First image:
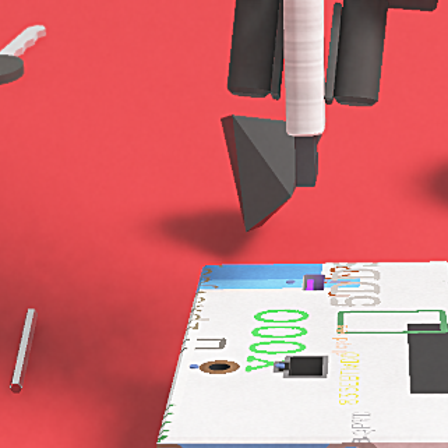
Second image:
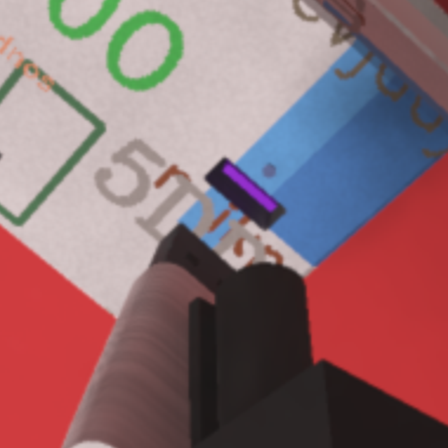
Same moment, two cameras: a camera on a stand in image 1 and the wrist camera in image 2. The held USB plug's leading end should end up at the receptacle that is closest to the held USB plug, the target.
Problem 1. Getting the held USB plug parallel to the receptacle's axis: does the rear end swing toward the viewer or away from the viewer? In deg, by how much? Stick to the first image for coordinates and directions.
0 deg
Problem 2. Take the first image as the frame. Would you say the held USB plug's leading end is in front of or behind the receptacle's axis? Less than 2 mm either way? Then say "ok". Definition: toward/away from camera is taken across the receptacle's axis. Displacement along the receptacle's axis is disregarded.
In front
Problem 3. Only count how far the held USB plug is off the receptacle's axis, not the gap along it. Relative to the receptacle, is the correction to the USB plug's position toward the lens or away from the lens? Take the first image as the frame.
Away from the lens
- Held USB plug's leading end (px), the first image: (307, 180)
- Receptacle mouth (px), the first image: (313, 282)
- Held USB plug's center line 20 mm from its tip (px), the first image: (305, 94)
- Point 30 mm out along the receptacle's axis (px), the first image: (311, 158)
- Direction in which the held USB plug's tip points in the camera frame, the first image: [0.05, 0.94, 0.35]
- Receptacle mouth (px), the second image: (245, 194)
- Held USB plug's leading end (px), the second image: (204, 261)
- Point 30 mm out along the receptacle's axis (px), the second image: (210, 298)
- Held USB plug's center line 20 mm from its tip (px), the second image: (174, 345)
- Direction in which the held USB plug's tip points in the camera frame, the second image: [0.23, -0.55, 0.80]
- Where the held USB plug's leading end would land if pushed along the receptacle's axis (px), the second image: (234, 177)
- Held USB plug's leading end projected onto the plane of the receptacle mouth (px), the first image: (308, 286)
